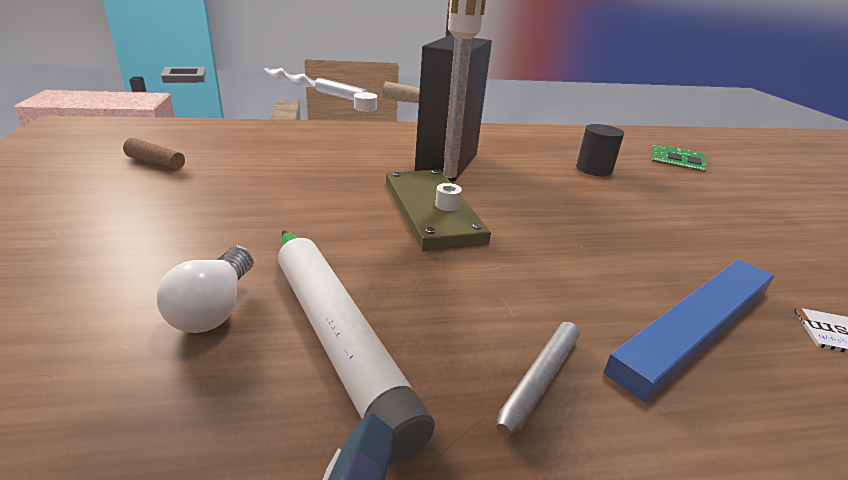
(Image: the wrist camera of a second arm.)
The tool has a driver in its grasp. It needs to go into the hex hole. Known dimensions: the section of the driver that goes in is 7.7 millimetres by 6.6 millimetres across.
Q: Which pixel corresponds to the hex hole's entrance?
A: [449, 188]
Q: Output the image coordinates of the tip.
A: [449, 175]
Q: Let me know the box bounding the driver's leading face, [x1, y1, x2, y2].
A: [444, 173, 455, 177]
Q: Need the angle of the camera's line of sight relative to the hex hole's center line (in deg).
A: 65.2
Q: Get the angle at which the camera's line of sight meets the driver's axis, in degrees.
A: 66.7
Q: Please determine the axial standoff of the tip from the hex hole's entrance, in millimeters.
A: 9.0
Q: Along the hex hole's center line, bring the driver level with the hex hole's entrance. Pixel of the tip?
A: [448, 191]
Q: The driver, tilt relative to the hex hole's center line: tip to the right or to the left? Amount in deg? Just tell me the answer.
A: 0.3° right
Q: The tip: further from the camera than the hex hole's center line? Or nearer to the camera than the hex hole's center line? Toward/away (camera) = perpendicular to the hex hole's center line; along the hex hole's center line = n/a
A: nearer
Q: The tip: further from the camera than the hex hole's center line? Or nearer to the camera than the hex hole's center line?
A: nearer
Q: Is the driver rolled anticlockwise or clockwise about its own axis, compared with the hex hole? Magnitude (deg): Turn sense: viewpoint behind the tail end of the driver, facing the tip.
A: Unclear from this view: somewhere between 6.0° anticlockwise and 38.0° anticlockwise. I'd look again from closer, or from another side.
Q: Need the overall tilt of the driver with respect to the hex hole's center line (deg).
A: 0.3
